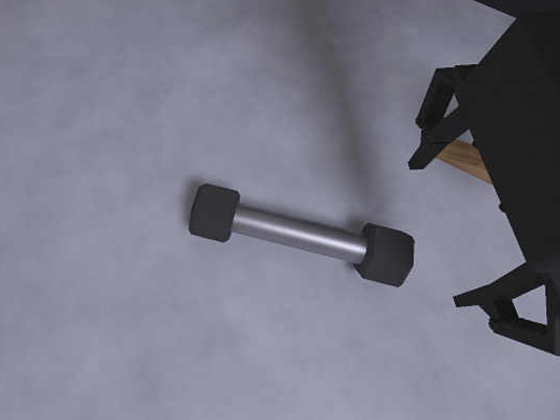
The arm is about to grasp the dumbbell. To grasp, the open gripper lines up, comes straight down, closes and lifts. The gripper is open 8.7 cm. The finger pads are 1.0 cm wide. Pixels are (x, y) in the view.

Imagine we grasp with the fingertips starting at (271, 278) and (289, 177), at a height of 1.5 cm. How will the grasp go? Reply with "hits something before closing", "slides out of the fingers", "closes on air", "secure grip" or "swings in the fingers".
secure grip
